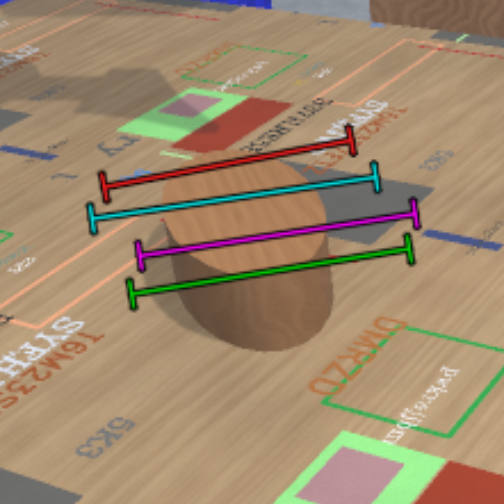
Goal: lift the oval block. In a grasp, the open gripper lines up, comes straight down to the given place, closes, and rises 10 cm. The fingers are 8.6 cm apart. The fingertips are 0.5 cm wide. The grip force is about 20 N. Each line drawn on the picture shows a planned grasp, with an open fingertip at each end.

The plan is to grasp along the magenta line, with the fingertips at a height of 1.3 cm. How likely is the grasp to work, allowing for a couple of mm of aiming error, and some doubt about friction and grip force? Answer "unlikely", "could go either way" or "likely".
likely
